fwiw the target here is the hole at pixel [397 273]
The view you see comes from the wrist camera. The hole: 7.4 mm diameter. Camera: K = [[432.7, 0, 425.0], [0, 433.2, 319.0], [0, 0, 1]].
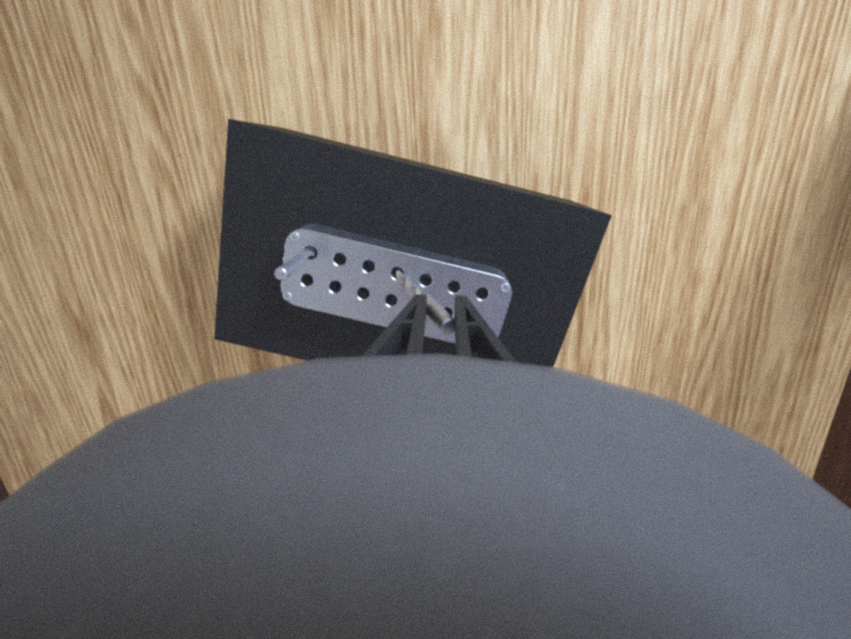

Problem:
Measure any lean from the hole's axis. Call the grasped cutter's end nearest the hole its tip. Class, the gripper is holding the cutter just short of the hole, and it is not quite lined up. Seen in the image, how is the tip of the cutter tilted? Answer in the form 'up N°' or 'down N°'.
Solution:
up 1.7°

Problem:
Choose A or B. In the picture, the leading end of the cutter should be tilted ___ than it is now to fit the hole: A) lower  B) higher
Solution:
A

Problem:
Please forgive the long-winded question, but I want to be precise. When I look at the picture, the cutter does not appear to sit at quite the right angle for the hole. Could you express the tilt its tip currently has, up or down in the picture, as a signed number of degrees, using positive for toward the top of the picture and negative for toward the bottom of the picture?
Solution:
+1.7°

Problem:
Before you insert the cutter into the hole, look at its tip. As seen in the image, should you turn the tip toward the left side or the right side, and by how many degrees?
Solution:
The right side, 20.8 degrees

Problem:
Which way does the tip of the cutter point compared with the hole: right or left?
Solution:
Left

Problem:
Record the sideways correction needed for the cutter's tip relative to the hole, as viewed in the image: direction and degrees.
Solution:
Right, 20.8°

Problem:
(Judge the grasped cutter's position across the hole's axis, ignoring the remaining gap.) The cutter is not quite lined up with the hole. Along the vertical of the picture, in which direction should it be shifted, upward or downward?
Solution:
Downward

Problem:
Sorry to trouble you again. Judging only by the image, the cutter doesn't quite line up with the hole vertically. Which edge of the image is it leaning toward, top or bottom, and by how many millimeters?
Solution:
Top, 11 mm

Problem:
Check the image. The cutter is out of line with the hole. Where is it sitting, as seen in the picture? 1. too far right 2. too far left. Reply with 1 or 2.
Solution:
1

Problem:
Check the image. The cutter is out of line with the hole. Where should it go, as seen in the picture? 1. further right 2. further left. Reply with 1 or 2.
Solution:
2
